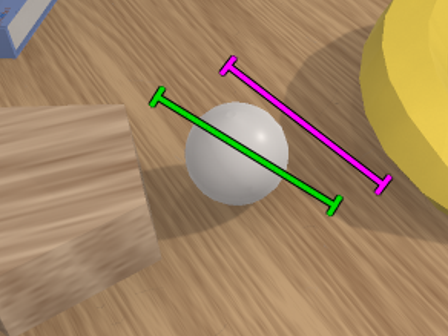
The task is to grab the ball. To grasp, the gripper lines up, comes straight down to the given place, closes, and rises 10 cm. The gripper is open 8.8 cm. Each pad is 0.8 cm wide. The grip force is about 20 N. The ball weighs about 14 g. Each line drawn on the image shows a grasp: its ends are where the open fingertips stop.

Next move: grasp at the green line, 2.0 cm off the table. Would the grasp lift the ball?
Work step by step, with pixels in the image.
Open fingertips: [157, 96] and [334, 205]
Way in: clear.
The fingers overlap it by 1.5 cm from their tips.
Width at the pads: 3.4 cm
Once gripped, the pads press on it about 10° from head-on.
Weight: about 14 g
Center of mass: [237, 153], 0.1 cm horizontally from the middle of where it's gripped
The pads can hold that.
Answer: Yes.
